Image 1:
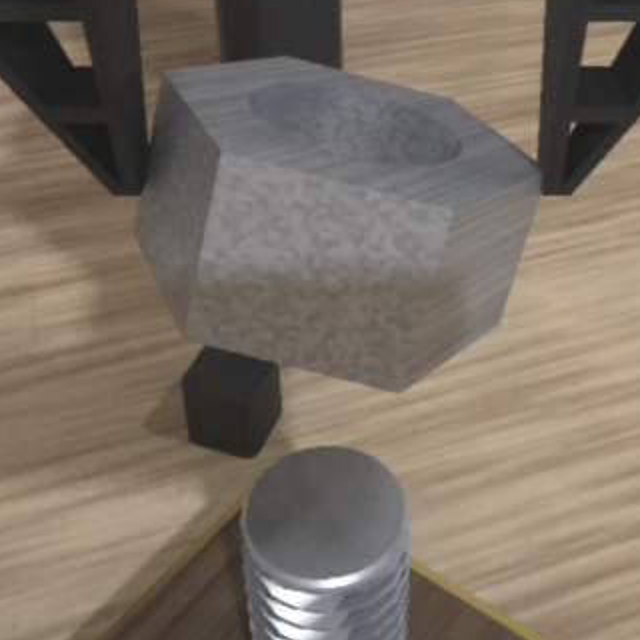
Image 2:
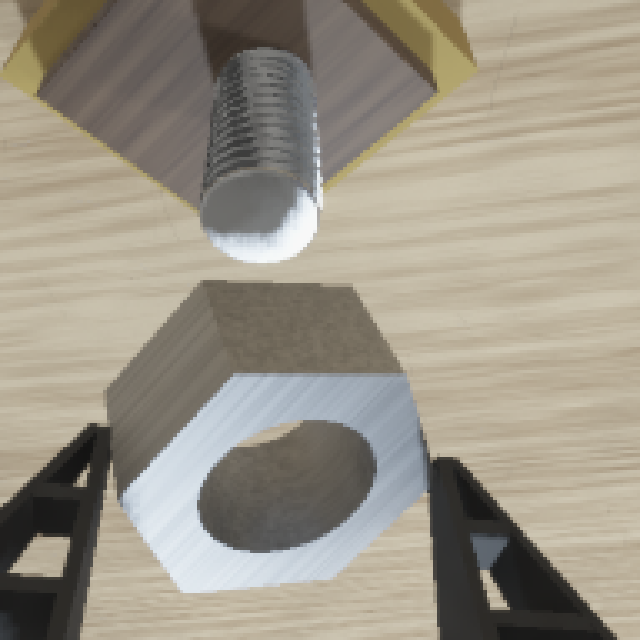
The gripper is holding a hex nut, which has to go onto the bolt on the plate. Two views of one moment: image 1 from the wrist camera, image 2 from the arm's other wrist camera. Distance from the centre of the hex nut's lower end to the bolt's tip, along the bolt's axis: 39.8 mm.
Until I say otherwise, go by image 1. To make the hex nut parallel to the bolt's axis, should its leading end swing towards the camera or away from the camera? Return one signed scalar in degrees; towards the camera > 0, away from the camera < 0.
-11
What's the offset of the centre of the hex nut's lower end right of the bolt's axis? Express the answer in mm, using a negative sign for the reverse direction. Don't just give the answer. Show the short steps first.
Leading end at (315, 280), bolt at (325, 508)
Gap along the axis ≈ 39.8 mm
Pushed straight on, it lands at (325, 508)
Its miss has a component of 0.5 px right
Scale that way ≈ 7.29 px/mm
Offset = 0.5 / 7.29 = 0.1 mm
Final answer: 0.1
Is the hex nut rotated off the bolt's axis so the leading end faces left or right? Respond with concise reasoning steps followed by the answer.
Leading end at (315, 280)
20 mm back along its center line: (355, 123)
If it were straight, that would be at (309, 134)
The difference has a component of 47.3 px right
At about 9.15 px/mm, that's 47.3 / 9.15 = 5.2 mm
Its back end leans asin(5.2 / 20) = 15° that way, so its leading end points left
Final answer: left
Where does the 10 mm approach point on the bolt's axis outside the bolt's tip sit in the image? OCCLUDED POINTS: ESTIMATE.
(322, 457)
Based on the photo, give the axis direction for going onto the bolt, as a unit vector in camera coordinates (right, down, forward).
[0.00, 0.87, 0.49]
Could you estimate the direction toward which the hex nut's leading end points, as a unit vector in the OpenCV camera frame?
[-0.24, 0.93, 0.29]
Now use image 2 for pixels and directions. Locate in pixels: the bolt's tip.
(259, 220)
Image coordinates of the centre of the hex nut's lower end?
(253, 387)
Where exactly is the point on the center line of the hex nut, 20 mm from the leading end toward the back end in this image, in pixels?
(288, 487)
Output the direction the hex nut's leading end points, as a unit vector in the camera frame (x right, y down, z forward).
[-0.27, -0.52, 0.81]
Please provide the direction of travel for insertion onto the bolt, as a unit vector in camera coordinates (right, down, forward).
[0.00, -0.68, 0.74]
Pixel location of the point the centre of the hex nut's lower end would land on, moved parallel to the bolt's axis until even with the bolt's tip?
(260, 220)
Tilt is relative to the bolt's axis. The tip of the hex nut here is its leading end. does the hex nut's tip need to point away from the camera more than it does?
no
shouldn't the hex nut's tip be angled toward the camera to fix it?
yes
